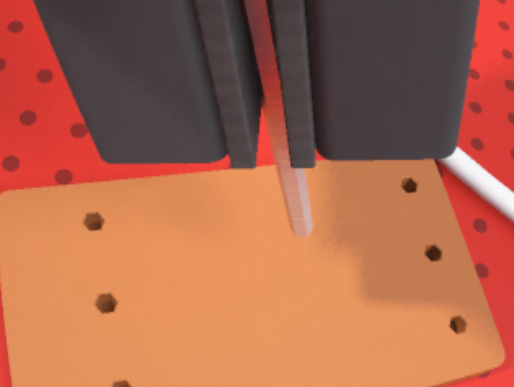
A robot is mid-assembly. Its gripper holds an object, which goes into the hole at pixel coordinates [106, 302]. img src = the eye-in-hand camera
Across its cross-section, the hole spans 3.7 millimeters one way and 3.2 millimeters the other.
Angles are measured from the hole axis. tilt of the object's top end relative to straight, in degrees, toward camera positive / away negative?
+10°
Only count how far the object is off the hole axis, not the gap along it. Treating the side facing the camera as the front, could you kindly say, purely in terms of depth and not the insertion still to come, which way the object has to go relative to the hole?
Toward the front
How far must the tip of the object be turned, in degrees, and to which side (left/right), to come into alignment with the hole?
17 degrees, left
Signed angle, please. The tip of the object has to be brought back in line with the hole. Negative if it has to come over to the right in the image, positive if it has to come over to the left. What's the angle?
17°
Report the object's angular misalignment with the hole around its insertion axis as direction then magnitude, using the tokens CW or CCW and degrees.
CW 16
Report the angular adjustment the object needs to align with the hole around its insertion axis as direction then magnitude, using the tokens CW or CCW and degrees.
CCW 16
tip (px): (301, 228)
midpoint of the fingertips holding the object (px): (277, 120)
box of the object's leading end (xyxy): [291, 219, 312, 237]
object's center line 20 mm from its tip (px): (290, 167)
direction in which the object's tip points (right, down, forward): [0.05, 0.46, 0.89]
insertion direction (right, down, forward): [-0.29, 0.51, 0.81]
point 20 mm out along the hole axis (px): (108, 255)
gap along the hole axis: 2.05 cm
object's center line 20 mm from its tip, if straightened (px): (346, 158)
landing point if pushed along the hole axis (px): (269, 278)
